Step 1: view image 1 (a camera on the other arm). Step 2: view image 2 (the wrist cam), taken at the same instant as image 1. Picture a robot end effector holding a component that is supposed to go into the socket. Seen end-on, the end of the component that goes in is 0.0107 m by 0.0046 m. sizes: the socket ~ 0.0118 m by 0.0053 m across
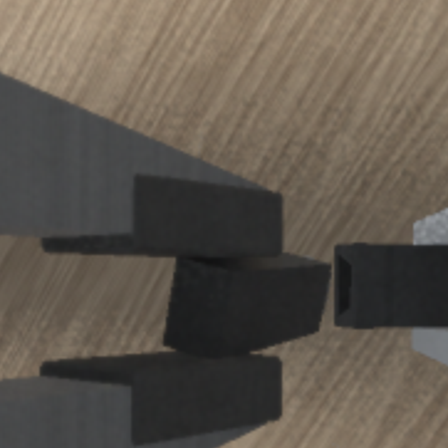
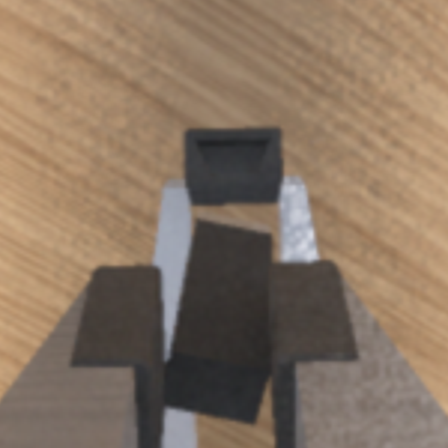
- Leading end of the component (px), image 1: [316, 289]
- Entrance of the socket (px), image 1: [343, 285]
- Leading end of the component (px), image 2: [231, 230]
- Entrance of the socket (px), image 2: [233, 155]
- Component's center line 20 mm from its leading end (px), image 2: [222, 310]
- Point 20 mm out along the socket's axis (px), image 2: [233, 129]
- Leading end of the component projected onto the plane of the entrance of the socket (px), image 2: [231, 239]
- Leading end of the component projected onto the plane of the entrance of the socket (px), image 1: [378, 289]

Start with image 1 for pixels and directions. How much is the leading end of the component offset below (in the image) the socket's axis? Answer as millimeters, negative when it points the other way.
0.7

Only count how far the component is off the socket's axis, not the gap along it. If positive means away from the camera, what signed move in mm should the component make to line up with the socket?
+13.3 mm

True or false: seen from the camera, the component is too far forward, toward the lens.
True

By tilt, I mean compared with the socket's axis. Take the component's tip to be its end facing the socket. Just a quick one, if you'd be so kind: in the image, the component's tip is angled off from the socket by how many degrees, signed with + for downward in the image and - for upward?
-4°

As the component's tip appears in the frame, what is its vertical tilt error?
Tip tilted up

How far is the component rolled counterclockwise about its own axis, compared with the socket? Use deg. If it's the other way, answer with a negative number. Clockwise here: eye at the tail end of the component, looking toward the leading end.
-15

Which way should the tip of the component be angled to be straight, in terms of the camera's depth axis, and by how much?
Toward the camera, 39°

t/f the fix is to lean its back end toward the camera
false
